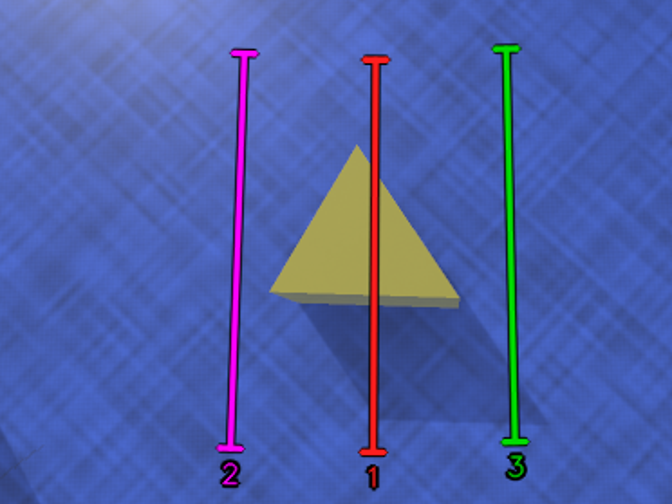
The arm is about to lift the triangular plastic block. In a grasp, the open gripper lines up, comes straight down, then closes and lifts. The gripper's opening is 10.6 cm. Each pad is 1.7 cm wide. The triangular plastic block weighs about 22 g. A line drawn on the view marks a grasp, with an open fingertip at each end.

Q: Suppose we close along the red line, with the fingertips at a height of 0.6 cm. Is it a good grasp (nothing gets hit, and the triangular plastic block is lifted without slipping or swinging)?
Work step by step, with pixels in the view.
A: Open fingertips: (375, 59) and (373, 452)
Way in: clear.
The fingers overlap it by 2.6 cm from their tips.
Width at the pads: 3.5 cm
Once gripped, the pads press on it head-on.
Weight: about 22 g
Center of mass: (369, 253), 0.6 cm horizontally from the middle of where it's gripped
The pads can hold that.
Answer: Yes
